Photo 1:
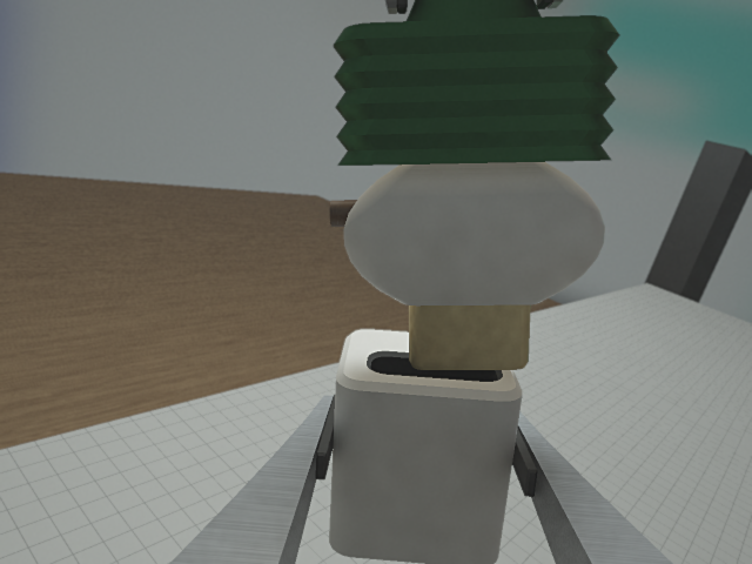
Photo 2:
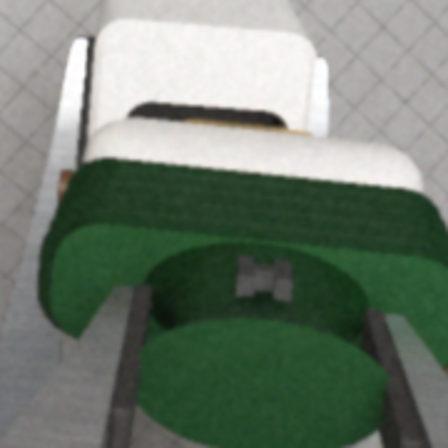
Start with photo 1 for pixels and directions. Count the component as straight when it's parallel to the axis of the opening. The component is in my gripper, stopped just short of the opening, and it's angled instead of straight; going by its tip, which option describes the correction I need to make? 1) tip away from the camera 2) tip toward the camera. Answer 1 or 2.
1
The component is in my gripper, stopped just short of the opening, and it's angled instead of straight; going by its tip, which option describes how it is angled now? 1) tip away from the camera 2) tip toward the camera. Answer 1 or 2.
2
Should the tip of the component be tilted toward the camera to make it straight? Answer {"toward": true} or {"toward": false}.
{"toward": false}
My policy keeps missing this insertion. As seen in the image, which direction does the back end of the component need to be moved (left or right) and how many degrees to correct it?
Right, 5 degrees
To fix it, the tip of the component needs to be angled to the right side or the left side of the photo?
It needs to be angled to the left side.
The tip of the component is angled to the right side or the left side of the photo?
It is angled to the right side.
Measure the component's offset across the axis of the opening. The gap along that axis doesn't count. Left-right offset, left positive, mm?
-7.4 mm
